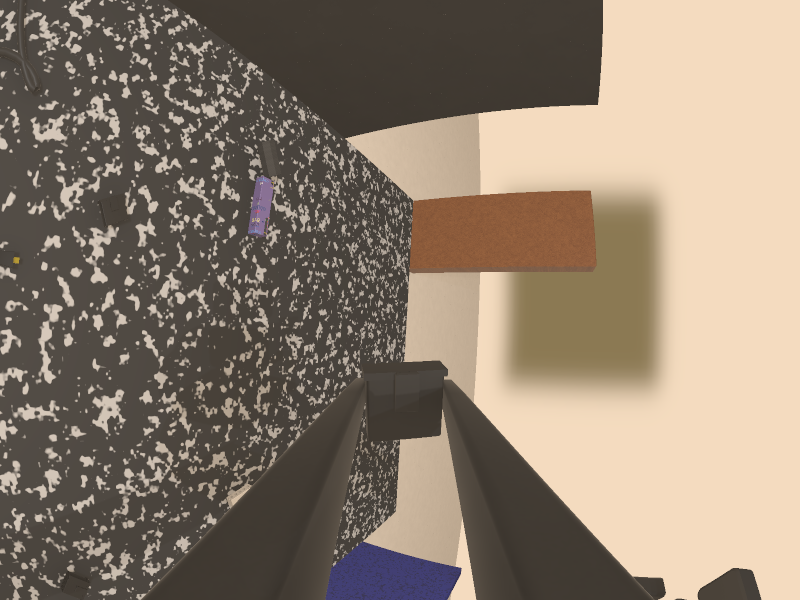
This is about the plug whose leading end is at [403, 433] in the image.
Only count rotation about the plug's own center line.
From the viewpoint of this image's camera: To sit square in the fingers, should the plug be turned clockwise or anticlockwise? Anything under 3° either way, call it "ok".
Clockwise
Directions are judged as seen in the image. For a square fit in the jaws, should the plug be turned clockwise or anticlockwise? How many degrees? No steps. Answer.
Clockwise, 11°
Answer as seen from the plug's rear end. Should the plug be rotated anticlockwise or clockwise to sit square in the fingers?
Clockwise
